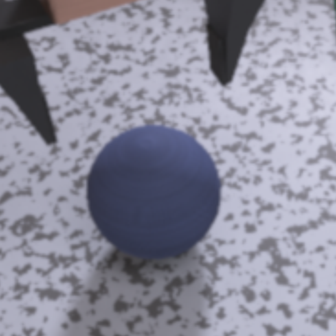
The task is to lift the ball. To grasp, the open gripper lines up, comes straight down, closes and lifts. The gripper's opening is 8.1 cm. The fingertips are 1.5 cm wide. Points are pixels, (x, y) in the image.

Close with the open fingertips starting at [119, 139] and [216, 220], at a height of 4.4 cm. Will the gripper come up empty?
No.
